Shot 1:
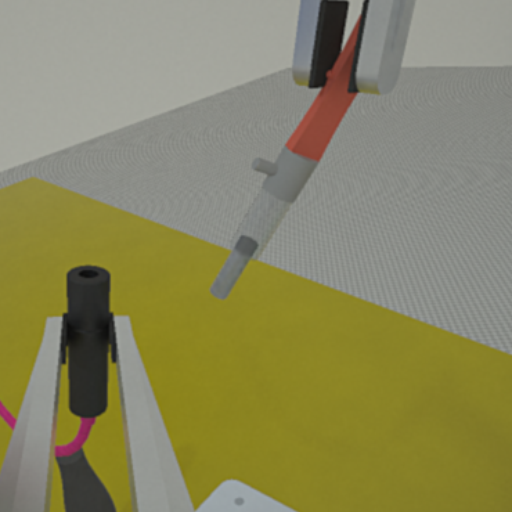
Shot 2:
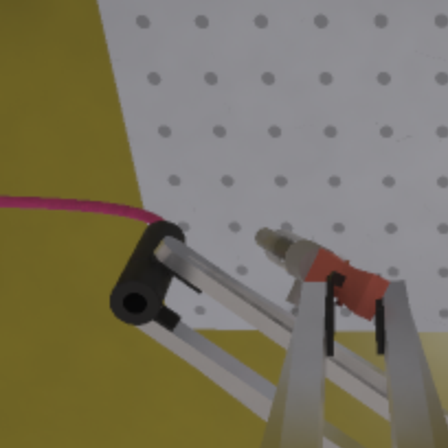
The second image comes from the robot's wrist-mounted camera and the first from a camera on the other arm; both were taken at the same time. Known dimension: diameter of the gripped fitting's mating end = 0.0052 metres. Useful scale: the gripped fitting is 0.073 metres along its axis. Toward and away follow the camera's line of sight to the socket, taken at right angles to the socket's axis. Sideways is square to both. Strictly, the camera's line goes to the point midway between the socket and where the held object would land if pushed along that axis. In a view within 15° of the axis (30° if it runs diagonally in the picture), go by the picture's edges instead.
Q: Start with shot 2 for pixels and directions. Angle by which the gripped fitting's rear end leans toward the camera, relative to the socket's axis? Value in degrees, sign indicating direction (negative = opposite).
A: 16.1

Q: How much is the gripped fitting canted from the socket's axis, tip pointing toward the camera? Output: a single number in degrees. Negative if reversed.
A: -16.1

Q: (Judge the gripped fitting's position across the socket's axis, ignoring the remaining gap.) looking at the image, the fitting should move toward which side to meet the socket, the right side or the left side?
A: the left side

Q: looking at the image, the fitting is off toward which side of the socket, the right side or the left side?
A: the right side

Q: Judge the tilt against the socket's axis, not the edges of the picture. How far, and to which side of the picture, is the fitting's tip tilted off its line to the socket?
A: 14.2° to the left

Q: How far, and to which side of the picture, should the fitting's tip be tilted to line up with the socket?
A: 14.2° to the right

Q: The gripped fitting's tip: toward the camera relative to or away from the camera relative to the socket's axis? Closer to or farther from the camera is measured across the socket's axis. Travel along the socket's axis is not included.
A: toward

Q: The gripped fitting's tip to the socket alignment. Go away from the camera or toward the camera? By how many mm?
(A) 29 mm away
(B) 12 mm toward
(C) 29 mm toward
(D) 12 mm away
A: A

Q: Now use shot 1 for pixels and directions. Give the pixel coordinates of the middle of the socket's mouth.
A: (88, 273)

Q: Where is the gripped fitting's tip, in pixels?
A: (218, 293)

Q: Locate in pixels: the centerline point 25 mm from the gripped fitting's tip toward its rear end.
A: (263, 217)

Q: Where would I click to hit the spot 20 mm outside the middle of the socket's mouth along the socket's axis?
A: (88, 208)

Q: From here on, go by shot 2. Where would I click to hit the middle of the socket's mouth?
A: (134, 303)

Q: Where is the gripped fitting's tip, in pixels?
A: (264, 237)

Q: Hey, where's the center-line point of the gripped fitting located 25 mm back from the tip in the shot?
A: (294, 254)

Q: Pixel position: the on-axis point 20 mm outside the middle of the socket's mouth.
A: (119, 337)

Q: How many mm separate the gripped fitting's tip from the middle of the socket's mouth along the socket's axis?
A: 2 mm

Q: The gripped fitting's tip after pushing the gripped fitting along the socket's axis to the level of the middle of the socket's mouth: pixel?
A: (265, 235)

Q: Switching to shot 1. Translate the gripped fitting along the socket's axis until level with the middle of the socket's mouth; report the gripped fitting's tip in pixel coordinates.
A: (217, 299)

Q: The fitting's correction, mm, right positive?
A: -37 mm

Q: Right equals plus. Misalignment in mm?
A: 37 mm
